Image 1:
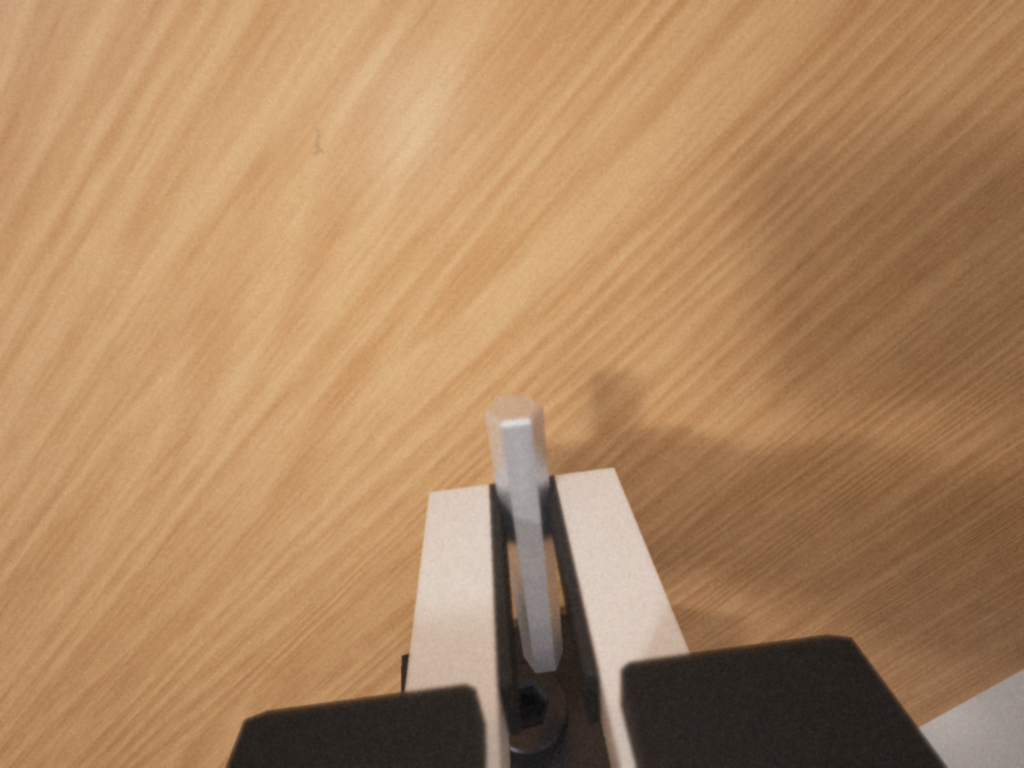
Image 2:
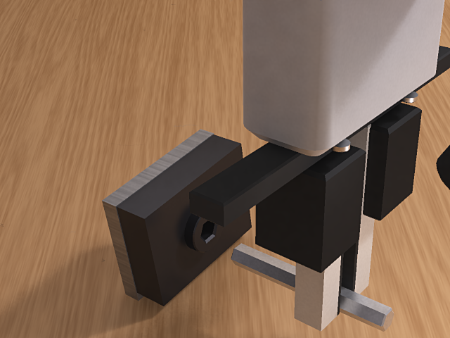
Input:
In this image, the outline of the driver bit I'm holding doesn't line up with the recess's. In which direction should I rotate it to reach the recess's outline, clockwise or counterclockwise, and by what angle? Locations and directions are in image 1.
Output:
Counterclockwise, 7°.
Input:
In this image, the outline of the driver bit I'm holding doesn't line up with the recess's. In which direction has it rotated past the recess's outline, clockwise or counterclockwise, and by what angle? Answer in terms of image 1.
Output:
Clockwise, 7°.
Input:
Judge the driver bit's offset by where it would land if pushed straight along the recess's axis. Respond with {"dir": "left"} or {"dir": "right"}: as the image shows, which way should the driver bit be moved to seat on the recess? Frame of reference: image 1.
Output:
{"dir": "left"}
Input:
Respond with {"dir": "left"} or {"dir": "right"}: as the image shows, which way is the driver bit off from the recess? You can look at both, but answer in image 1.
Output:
{"dir": "right"}
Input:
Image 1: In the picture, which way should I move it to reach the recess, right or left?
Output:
left
